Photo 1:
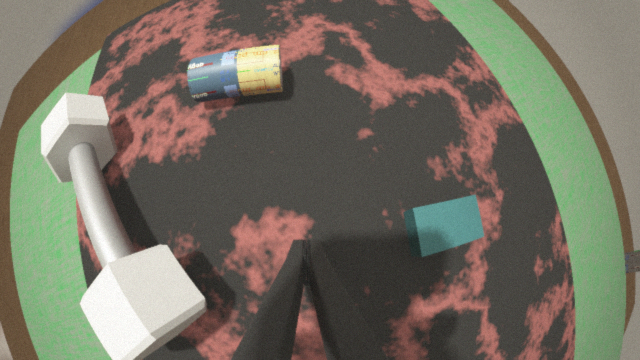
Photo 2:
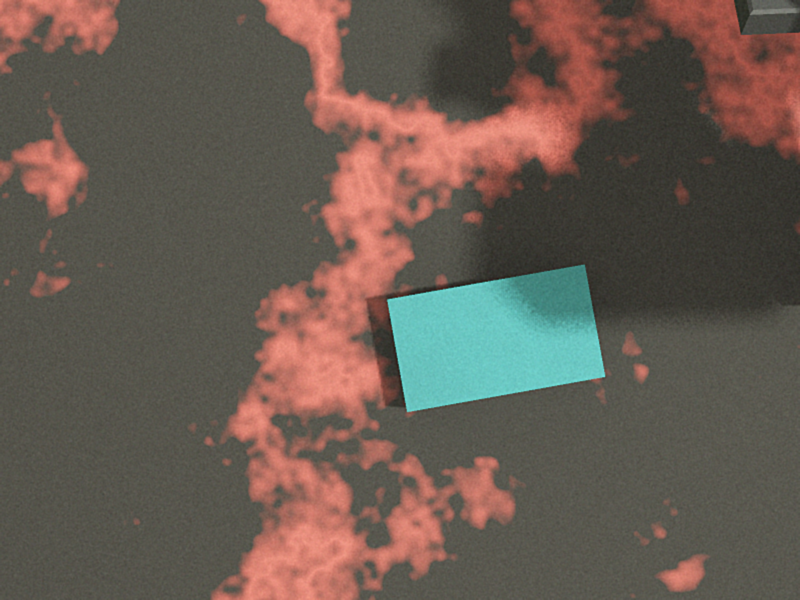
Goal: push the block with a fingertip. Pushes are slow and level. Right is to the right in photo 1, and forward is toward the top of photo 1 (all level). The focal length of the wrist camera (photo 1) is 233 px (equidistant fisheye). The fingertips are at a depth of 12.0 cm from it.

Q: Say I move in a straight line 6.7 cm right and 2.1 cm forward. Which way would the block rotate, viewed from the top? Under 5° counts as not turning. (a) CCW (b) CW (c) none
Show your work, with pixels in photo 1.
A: The push goes from (306, 253) to (419, 214).
In photo 1, it goes mostly right.
The center of mass is at (445, 224).
The push's line passes above the center of mass.
Pushing right, above the center of mass, turns it clockwise.
Answer: b

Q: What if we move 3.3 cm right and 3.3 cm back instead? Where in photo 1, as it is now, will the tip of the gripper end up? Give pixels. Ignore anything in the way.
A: (367, 309)

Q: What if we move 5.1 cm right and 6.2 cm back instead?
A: (395, 351)

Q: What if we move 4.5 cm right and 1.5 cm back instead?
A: (388, 278)

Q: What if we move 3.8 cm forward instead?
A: (307, 185)
